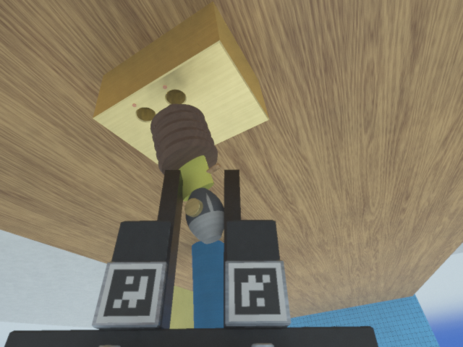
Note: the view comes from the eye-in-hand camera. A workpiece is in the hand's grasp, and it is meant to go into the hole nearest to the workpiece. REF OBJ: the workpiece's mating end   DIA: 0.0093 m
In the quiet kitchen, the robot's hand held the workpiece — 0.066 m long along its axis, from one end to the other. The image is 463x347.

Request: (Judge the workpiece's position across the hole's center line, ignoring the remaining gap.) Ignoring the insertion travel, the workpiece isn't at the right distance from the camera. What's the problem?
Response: It's too close to the camera.

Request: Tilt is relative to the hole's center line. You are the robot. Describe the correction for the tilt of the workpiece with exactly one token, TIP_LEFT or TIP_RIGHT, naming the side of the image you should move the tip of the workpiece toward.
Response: TIP_RIGHT

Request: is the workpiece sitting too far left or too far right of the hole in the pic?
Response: too far left
